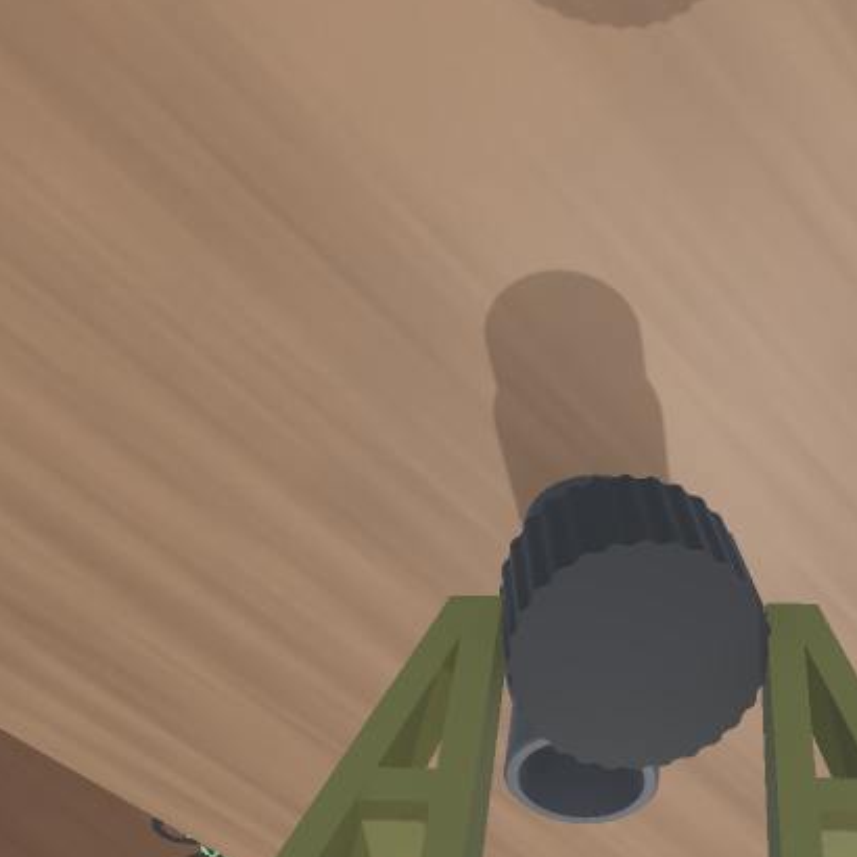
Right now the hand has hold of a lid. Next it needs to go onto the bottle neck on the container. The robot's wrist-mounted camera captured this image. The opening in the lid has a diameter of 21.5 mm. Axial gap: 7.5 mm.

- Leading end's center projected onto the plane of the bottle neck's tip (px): (624, 538)
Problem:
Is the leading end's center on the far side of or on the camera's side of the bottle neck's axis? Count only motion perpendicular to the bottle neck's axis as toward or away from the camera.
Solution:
Camera's side
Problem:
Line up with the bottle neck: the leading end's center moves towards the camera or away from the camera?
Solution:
Away
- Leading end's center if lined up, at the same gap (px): (577, 827)
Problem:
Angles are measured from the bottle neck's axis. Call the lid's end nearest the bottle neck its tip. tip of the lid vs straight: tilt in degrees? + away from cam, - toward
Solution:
+17.1°
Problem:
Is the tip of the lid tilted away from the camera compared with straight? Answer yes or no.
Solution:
yes
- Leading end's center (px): (622, 586)
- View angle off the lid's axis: 29.0°
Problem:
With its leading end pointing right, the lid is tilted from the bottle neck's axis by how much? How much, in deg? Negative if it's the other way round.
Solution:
-8.1
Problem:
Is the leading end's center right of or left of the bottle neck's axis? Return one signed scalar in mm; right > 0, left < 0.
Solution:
+3.3
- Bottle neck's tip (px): (581, 780)
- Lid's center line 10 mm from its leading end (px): (634, 634)
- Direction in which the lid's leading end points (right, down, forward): [-0.15, -0.47, 0.87]
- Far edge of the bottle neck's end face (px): (578, 823)
